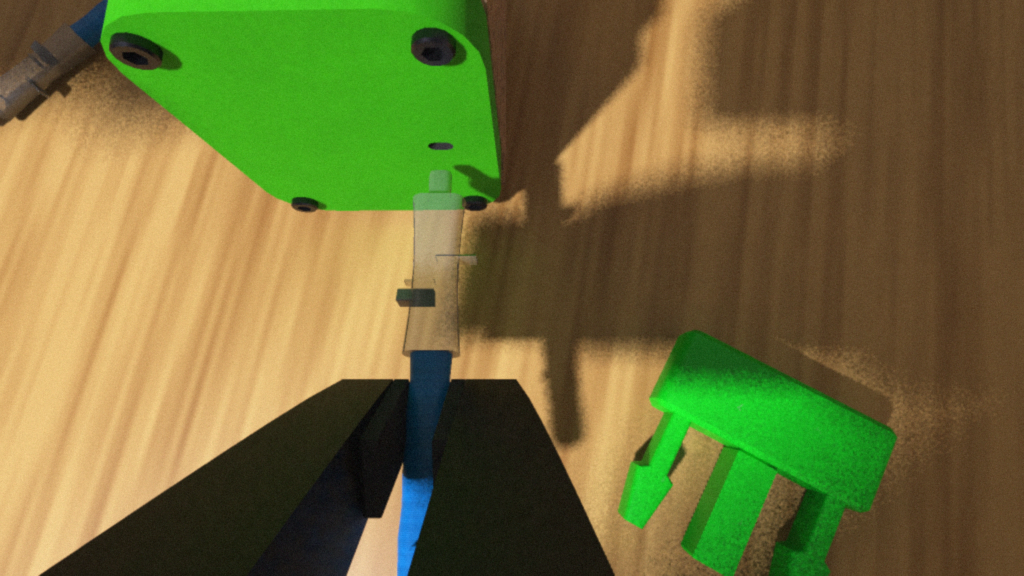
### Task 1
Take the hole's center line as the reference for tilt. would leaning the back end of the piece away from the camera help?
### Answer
yes

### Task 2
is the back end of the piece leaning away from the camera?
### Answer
no

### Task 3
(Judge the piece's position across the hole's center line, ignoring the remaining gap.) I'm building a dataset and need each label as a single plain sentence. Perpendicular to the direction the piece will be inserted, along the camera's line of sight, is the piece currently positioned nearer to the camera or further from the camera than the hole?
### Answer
It is positioned further from the camera.

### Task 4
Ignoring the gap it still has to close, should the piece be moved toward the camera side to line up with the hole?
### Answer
Yes

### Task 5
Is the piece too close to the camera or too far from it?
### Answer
Too far
